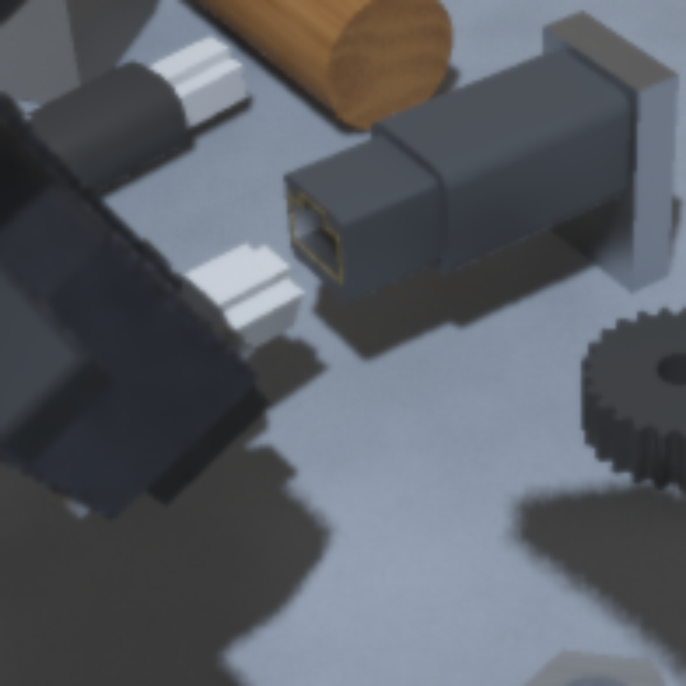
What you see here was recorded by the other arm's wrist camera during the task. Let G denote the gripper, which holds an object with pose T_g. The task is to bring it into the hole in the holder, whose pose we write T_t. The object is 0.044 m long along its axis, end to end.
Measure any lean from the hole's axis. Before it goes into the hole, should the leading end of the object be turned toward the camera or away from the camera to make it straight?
toward
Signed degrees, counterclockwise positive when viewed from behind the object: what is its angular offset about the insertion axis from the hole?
-14
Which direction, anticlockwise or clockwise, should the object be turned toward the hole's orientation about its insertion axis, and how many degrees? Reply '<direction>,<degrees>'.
anticlockwise,14
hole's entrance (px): [315, 238]
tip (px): [271, 284]
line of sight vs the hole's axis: 67°
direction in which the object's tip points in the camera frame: [0.63, -0.41, 0.66]
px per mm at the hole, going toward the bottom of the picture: 7.1
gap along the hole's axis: 8.2 mm
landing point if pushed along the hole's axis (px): [320, 262]
